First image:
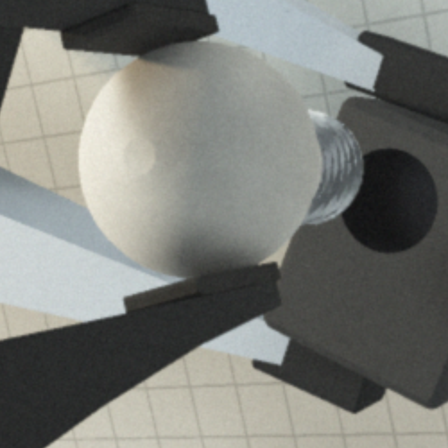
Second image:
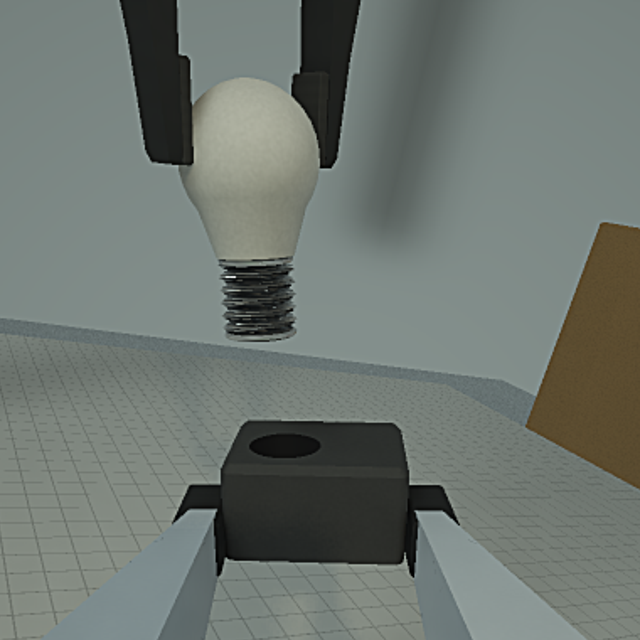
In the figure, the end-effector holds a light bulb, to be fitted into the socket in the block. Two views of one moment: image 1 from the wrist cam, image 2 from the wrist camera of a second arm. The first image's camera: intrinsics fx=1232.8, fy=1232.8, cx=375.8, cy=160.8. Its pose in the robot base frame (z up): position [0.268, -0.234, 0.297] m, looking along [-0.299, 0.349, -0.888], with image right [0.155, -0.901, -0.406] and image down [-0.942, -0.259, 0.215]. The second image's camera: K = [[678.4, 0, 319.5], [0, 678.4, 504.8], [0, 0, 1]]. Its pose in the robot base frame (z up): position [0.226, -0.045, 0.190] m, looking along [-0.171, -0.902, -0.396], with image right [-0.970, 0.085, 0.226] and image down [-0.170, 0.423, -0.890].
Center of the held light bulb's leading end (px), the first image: (313, 167)
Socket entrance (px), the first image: (387, 200)
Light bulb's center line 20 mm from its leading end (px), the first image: (241, 163)
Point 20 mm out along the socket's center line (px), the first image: (331, 205)
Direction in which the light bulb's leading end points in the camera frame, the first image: [0.34, 0.03, 0.94]
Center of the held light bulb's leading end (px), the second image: (260, 335)
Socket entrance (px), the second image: (285, 445)
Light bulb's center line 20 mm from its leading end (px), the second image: (253, 220)
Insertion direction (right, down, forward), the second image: [-0.01, 0.91, 0.42]
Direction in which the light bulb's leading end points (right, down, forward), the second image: [0.03, 0.91, 0.42]
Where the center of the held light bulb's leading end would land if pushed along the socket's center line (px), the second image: (264, 450)
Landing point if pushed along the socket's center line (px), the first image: (379, 166)

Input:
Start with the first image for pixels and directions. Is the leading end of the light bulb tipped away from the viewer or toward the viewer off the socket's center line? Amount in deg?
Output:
1.3° away

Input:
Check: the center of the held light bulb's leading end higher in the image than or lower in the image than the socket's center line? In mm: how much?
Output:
4.8 mm higher

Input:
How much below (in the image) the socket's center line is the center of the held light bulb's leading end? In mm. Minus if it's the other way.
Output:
-4.8

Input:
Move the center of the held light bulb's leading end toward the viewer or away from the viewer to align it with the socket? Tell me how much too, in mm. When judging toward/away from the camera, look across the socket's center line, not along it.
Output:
1.0 mm toward

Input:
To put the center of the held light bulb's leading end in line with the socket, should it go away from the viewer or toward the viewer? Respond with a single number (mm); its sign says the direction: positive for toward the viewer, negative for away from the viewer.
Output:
+1.0

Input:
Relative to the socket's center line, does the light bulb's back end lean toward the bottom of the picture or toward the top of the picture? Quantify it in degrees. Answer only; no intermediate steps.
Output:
1.8° up

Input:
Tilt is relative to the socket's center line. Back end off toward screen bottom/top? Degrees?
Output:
Toward screen top, 1.8°

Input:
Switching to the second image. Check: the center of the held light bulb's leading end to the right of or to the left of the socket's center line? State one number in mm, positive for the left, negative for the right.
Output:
+4.2

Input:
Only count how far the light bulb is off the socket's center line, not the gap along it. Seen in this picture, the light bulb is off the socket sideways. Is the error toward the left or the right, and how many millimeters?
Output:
Toward the left, 4.2 mm

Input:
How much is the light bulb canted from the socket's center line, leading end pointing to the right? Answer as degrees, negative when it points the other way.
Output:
+2.1

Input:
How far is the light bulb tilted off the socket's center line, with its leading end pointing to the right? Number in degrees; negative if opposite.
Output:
+2.1
